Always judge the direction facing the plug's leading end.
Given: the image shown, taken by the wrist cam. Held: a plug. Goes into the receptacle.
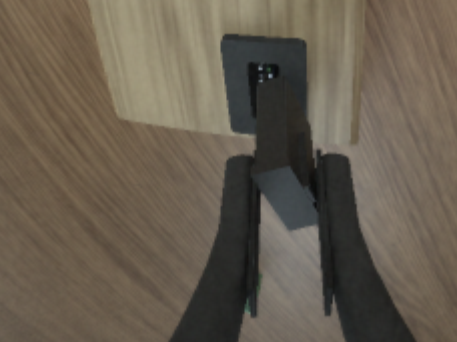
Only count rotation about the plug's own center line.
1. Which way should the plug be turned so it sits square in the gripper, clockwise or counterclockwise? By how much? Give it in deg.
19.9° counterclockwise

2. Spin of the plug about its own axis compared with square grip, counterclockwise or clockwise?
clockwise
